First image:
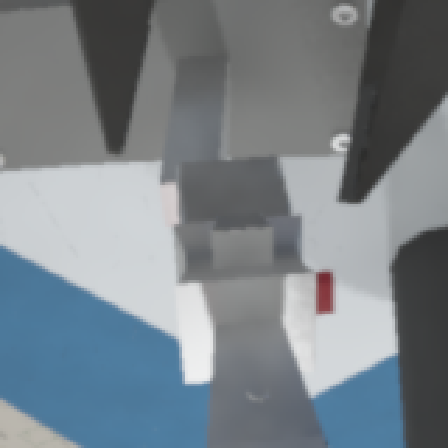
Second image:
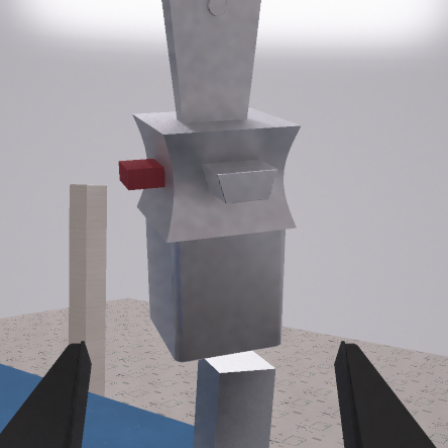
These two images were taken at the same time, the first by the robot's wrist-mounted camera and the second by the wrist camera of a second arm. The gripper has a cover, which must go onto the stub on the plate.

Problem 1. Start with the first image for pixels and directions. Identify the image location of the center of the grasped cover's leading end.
(230, 202)
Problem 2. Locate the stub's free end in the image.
(191, 205)
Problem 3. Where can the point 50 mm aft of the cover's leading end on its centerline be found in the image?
(255, 377)
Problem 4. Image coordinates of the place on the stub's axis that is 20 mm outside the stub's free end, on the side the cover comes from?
(184, 272)
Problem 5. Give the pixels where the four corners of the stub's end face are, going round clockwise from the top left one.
(158, 184), (217, 181), (222, 225), (166, 227)
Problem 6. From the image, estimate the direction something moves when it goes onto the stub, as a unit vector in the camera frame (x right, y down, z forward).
[0.00, -0.81, 0.59]
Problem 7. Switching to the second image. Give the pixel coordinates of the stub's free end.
(236, 360)
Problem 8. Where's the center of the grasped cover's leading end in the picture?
(213, 330)
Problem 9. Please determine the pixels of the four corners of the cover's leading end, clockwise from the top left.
(148, 316), (243, 302), (283, 346), (176, 364)
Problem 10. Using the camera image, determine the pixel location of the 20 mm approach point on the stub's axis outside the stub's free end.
(243, 265)
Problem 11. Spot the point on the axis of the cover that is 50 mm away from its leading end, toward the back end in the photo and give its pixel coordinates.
(211, 46)
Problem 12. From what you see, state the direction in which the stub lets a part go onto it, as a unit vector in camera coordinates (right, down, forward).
[-0.06, 0.98, 0.20]
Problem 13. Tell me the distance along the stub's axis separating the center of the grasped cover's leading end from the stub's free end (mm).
9.6 mm
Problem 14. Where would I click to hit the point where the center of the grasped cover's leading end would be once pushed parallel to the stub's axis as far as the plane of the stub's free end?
(209, 379)
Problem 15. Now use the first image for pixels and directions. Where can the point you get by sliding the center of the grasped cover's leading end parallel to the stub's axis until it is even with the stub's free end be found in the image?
(231, 171)
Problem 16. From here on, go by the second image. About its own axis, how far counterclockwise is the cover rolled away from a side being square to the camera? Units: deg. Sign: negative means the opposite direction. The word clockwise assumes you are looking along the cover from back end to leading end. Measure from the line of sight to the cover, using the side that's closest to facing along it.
19
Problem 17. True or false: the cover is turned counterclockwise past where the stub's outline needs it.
False
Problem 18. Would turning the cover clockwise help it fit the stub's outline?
No.
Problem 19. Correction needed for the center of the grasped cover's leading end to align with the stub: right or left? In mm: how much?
Right, 5.0 mm
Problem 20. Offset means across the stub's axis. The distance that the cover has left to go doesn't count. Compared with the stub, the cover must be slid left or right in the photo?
Right
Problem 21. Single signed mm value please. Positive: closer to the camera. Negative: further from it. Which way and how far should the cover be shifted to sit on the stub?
-11.8
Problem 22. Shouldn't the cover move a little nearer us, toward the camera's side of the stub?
No
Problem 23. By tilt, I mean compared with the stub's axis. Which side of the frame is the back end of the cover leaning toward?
Left
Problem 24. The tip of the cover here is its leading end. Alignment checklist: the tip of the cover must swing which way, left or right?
left
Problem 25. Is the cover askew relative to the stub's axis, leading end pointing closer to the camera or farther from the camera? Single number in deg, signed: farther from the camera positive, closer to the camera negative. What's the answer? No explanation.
11
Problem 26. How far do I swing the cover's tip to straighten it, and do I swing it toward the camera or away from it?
11°, toward the camera
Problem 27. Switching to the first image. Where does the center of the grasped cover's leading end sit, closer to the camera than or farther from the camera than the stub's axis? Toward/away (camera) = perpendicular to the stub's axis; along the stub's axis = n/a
Closer
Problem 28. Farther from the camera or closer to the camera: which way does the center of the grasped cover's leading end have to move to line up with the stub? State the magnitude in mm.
Farther, 10.1 mm
